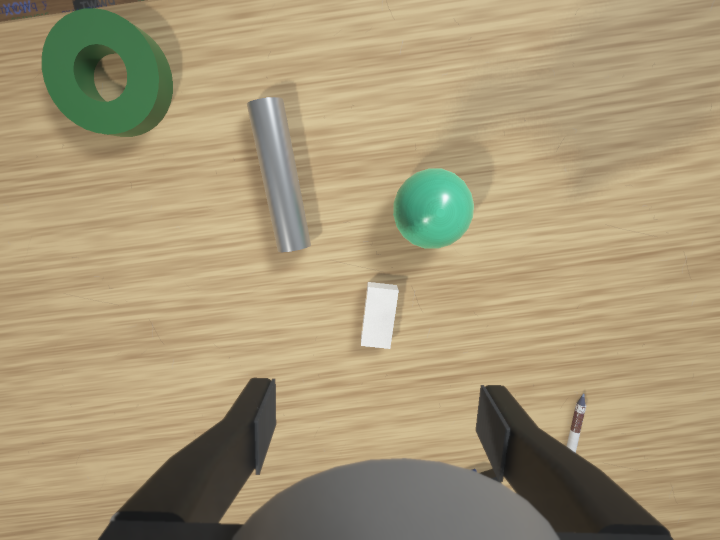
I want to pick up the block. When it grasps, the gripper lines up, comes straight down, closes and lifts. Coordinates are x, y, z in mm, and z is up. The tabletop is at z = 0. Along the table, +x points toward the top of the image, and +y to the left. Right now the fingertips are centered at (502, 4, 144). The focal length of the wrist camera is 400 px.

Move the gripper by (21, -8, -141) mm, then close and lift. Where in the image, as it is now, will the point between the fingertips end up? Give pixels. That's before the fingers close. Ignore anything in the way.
(379, 267)

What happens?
The fingers miss it, and close on air.

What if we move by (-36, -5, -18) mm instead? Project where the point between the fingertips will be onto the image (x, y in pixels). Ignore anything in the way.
(385, 455)

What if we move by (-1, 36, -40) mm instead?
(299, 361)

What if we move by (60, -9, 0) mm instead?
(404, 248)

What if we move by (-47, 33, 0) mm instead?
(294, 508)

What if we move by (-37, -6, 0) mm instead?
(392, 487)

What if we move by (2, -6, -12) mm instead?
(390, 384)

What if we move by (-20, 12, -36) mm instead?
(347, 401)
